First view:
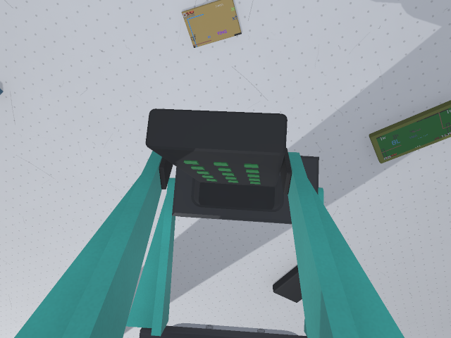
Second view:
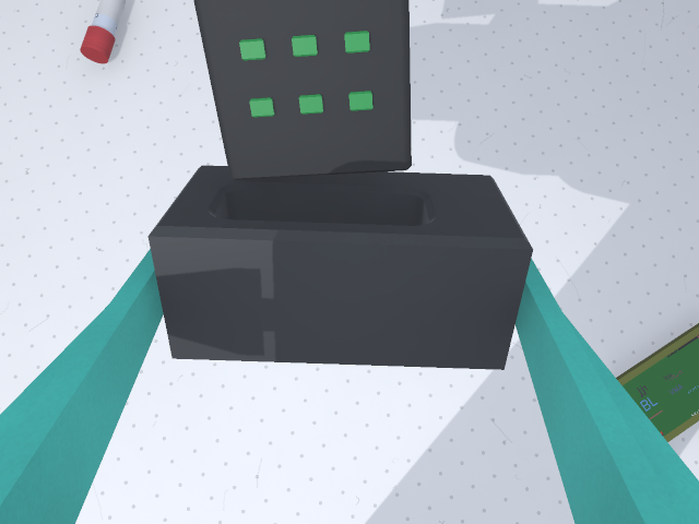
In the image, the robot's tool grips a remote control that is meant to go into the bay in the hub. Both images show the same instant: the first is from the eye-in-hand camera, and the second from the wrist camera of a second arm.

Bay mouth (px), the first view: [237, 190]
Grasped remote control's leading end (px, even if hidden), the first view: [237, 173]
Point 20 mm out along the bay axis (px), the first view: [238, 186]
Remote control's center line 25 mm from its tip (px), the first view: [233, 165]
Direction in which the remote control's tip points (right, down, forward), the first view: [0.11, 0.17, 0.98]
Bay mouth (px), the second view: [323, 201]
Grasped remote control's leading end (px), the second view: [321, 166]
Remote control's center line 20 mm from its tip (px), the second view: [312, 83]
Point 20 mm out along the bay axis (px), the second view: [323, 118]
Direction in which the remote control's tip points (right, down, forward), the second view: [0.07, 0.85, 0.51]
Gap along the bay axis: 5 mm
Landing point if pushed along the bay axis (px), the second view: [321, 186]
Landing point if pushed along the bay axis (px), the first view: [237, 174]
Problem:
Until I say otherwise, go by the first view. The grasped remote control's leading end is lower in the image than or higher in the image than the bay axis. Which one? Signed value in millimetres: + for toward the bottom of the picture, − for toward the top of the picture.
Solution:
-9
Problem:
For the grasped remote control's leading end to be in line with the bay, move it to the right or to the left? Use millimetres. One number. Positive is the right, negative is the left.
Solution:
0
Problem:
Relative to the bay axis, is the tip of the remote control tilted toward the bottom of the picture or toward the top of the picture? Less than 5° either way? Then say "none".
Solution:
none
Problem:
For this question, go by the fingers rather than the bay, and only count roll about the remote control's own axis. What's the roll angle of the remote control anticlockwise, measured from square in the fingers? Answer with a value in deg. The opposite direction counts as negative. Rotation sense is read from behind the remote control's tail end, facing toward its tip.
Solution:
-2
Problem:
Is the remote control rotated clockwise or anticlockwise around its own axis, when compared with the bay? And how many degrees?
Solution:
Clockwise, 1°
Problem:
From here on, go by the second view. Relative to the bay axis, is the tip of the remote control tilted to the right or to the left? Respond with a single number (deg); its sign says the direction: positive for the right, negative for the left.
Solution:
6
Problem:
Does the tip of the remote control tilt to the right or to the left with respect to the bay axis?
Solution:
Right
